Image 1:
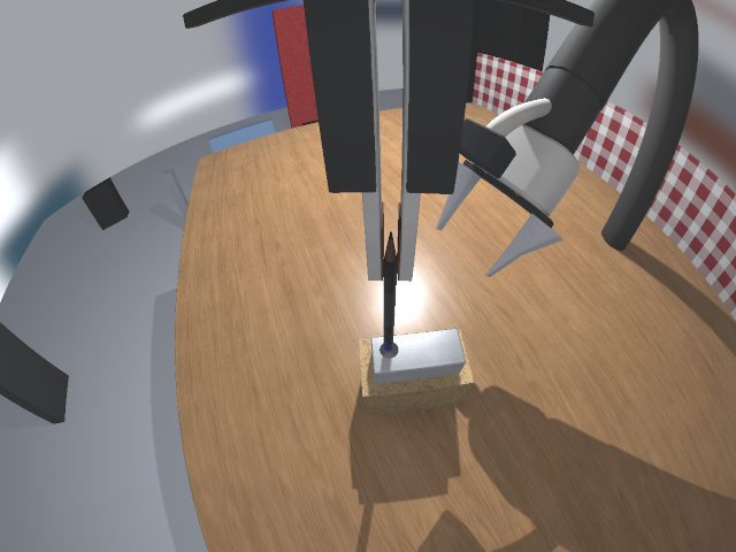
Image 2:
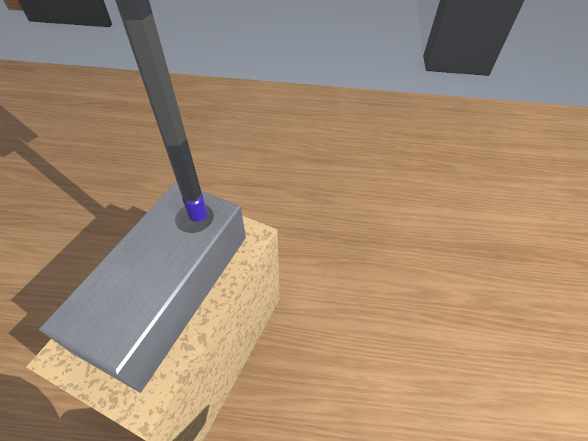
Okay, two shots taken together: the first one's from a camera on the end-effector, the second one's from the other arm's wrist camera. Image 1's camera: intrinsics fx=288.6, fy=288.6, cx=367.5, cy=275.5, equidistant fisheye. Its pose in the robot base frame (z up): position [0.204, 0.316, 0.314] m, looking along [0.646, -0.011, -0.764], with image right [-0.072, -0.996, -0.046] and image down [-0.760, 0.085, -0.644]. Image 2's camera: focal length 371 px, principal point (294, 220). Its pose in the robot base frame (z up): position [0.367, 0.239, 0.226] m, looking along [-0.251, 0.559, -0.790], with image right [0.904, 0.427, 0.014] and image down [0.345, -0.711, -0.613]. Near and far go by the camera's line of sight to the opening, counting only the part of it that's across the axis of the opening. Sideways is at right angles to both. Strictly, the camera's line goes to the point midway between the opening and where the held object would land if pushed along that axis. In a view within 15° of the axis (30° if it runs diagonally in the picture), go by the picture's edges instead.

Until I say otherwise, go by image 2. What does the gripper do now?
It's lined up and straight, so slide it straight in.
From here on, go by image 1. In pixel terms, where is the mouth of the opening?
(389, 349)
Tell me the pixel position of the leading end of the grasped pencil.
(388, 347)
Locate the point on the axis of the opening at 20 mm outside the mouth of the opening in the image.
(389, 337)
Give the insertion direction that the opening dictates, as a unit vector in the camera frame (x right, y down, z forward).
[0.05, 0.64, 0.76]
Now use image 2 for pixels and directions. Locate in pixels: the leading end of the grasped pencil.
(198, 215)
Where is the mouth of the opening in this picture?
(194, 217)
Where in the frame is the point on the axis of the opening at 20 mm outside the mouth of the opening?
(182, 180)
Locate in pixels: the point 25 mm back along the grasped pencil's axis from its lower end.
(183, 167)
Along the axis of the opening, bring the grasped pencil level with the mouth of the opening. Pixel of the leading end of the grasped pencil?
(198, 217)
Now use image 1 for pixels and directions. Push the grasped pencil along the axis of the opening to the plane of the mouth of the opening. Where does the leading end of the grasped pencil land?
(388, 348)
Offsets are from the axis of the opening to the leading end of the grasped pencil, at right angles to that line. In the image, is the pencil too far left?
Yes
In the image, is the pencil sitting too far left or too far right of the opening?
Left
